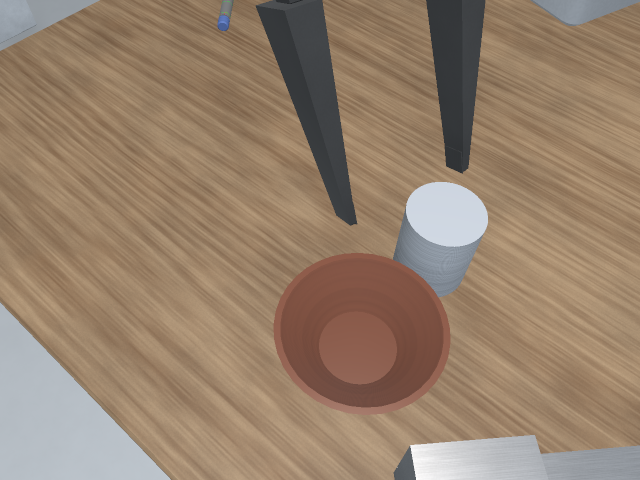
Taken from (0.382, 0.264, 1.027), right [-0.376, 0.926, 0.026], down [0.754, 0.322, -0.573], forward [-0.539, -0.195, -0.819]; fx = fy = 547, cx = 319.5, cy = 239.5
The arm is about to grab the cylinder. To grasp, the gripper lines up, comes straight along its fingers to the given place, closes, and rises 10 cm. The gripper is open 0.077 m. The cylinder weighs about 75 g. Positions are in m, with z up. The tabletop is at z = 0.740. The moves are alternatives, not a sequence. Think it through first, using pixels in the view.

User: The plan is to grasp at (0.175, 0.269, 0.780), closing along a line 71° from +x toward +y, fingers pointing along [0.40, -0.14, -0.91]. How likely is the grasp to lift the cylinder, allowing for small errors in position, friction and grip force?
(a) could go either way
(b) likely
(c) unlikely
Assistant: Open fingertips: (398, 183) and (511, 254)
Their height above the table: 0.040 m
Way in: clear.
The fingers overlap it by 0.018 m from their tips.
Width at the pads: 0.042 m
Once gripped, the pads press on it about 10° from head-on.
Weight: about 75 g
Center of mass: (436, 241)
The pads can hold that.
Answer: b

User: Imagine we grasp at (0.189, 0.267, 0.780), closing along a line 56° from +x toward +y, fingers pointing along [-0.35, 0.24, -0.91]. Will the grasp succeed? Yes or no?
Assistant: Open fingertips: (400, 188) and (491, 283)
Their height above the table: 0.040 m
Way in: clear.
The fingers overlap it by 0.019 m from their tips.
Width at the pads: 0.043 m
Once gripped, the pads press on it head-on.
Weight: about 75 g
Center of mass: (436, 241)
The pads can hold that.
Answer: Yes
